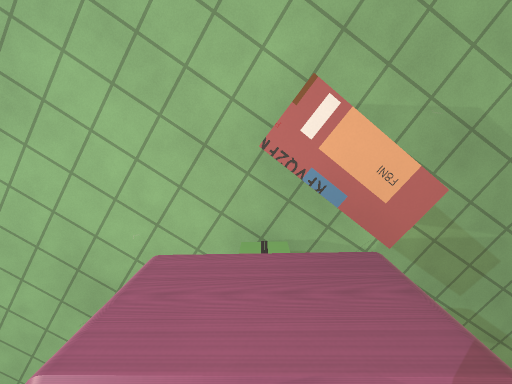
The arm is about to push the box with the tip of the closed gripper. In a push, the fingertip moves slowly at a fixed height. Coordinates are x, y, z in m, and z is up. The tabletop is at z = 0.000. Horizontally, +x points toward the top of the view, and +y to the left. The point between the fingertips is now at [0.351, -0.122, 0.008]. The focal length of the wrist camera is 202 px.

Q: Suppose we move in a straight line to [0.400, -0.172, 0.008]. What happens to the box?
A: It slides, and turns counterclockwise by about 40° (seen from above).

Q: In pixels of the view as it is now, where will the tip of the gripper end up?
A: [345, 181]
